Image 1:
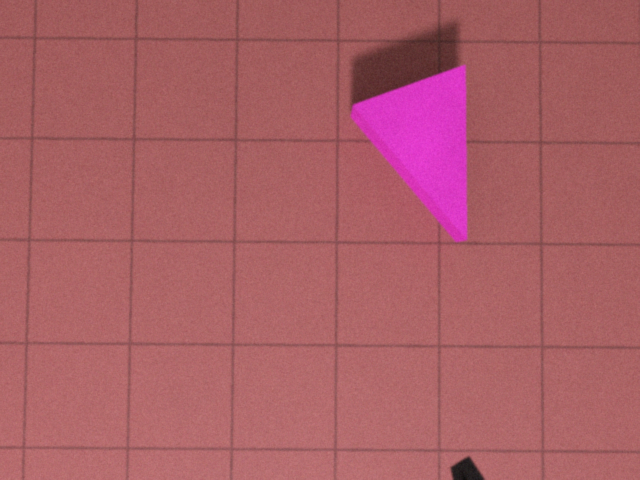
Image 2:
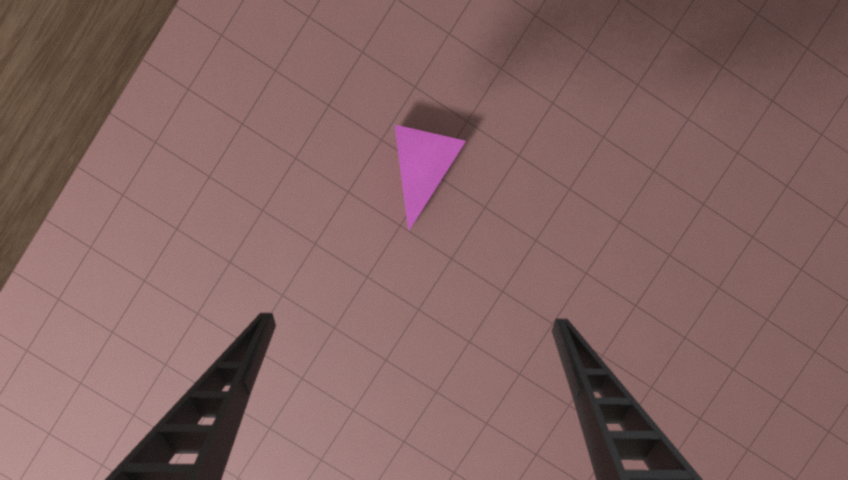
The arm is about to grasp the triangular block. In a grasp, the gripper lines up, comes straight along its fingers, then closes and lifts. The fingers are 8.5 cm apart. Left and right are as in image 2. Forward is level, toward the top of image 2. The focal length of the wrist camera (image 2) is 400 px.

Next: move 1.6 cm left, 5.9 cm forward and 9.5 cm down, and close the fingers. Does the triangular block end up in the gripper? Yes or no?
Yes

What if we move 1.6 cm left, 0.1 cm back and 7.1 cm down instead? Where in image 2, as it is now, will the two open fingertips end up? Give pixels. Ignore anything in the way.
(293, 285) and (469, 289)

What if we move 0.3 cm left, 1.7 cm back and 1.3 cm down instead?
(280, 359) and (531, 364)

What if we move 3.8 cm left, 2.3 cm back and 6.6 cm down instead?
(243, 333) and (424, 336)
